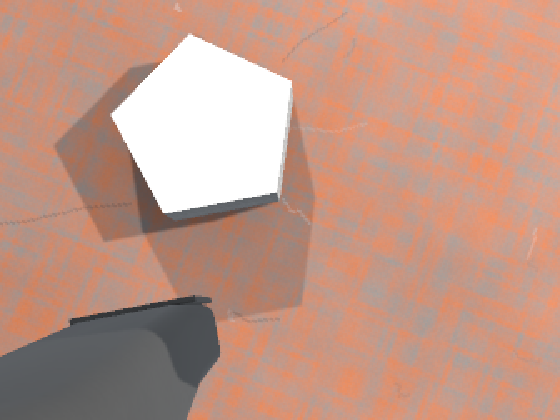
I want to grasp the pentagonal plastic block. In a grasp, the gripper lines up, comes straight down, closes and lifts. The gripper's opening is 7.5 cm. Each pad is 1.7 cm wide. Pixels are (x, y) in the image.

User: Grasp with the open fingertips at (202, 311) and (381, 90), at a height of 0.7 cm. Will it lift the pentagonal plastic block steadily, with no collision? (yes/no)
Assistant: no
